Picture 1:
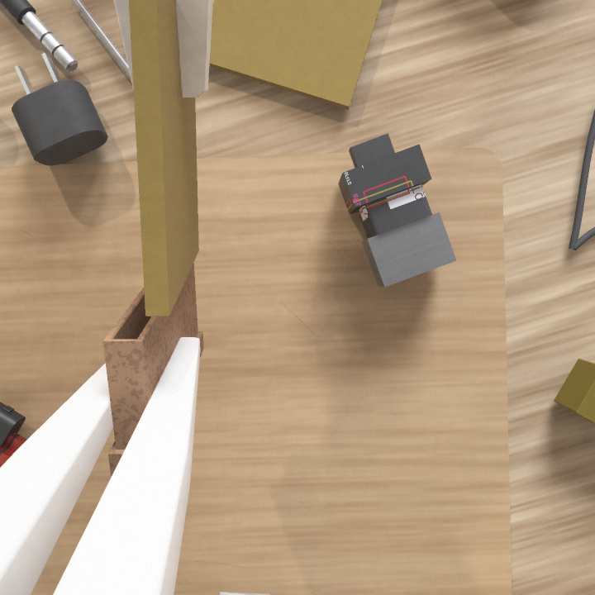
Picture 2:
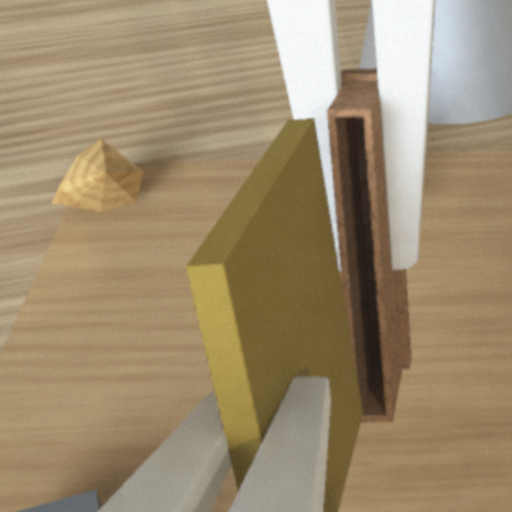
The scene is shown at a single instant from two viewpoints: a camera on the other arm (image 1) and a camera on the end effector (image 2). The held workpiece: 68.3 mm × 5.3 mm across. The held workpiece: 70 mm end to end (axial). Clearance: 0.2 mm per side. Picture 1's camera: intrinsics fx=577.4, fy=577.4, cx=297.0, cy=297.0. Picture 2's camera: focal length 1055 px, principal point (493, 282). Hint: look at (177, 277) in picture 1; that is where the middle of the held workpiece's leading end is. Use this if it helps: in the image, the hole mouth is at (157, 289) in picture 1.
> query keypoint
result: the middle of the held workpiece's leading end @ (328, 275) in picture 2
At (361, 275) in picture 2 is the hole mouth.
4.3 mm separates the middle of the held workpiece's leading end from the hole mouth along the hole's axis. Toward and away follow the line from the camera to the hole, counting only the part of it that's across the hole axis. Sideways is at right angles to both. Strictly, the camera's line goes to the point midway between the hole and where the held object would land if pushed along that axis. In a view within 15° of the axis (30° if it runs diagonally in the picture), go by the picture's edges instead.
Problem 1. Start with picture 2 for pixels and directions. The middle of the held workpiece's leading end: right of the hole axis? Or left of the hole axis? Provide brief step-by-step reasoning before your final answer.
Leading end at (328, 275), hole at (361, 275)
Gap along the axis ≈ 4.3 mm
Pushed straight in, it lands at (331, 268)
Its miss has a component of 31.3 px left
Scale that way ≈ 4.72 px/mm
Offset = 31.3 / 4.72 = 6.6 mm
Answer: left

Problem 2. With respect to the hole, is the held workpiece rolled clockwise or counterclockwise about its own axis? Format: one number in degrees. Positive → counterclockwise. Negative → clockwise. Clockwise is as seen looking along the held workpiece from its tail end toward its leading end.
3

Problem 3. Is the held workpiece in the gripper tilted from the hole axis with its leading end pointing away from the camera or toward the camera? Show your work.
If it were straight, the held workpiece would be seen about 24° from end-on
It's seen about 27° from end-on
Its tail end leans 27 - 24 = 3° away from the camera, so its leading end points toward the camera
Answer: toward

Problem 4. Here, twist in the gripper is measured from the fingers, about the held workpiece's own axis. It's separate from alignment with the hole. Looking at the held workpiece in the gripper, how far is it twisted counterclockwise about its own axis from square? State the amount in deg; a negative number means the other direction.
3
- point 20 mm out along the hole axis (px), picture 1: (151, 220)
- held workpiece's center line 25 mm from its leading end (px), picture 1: (174, 187)
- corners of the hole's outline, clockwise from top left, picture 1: (171, 256), (188, 256), (136, 338), (111, 338)
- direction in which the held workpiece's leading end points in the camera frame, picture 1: [-0.03, 0.96, 0.29]
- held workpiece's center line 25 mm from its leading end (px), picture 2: (306, 331)
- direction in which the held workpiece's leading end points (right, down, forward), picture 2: [0.02, -0.43, 0.90]
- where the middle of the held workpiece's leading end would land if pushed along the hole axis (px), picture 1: (178, 291)

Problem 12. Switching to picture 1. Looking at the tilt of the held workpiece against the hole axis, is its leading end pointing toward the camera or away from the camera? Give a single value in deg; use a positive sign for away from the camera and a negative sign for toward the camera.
-3

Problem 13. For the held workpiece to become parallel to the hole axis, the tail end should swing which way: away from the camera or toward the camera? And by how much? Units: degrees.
3° toward
